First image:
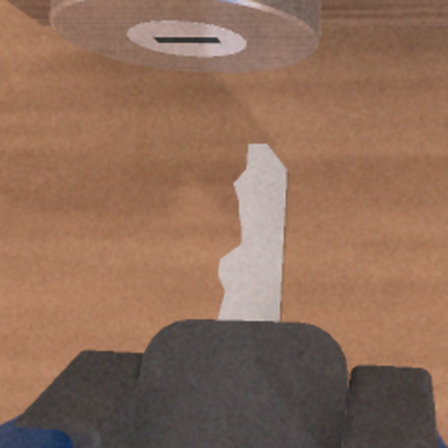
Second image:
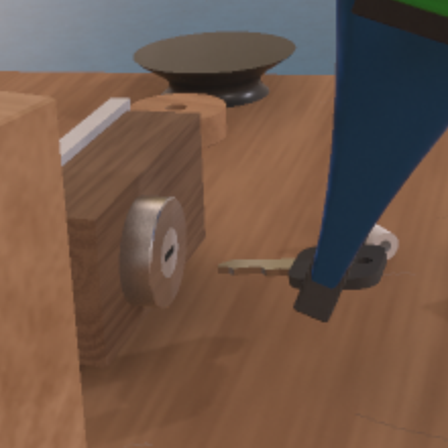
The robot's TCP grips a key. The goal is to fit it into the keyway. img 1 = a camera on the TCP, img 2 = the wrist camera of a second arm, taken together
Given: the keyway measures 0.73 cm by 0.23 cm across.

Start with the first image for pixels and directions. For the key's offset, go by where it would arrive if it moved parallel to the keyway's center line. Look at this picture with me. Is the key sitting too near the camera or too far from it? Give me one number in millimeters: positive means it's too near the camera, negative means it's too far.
-5 mm
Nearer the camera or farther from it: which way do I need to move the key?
Nearer the camera.
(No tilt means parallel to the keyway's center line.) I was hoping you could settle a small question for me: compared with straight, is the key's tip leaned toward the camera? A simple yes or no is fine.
No
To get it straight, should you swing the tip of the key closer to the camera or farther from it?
closer
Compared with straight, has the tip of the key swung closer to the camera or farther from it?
farther
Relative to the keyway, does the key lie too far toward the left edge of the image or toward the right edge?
It lies too far toward the right edge.
